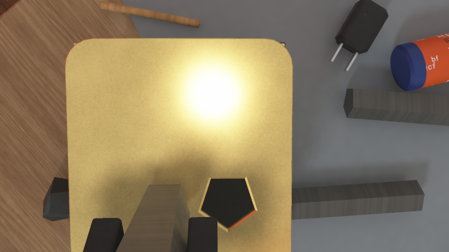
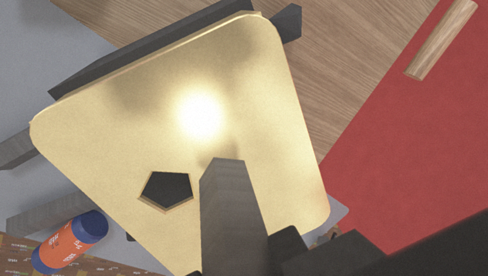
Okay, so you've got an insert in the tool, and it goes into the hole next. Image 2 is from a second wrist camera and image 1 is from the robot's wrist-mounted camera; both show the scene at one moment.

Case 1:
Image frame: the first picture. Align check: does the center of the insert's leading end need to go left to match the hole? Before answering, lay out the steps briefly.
Tip at (164, 205), hole at (227, 202)
Gap along the axis ≈ 6.7 mm
Pushed straight in, it lands at (166, 201)
Its miss has a component of 61.4 px left
Scale that way ≈ 2.17 px/mm
Offset = 61.4 / 2.17 = 28.3 mm
Answer: no
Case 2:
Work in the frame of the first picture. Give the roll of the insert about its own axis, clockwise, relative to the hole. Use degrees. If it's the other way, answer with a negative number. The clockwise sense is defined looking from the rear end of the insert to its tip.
0
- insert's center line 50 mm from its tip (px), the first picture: (154, 245)
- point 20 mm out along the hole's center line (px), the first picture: (229, 214)
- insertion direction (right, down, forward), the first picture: [-0.03, -0.08, 1.00]
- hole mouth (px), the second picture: (168, 192)
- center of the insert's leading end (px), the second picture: (224, 175)
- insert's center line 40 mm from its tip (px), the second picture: (239, 255)
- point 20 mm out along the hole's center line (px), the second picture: (166, 224)
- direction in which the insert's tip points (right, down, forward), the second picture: [-0.18, -0.49, 0.85]
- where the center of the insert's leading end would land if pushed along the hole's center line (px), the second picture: (222, 167)
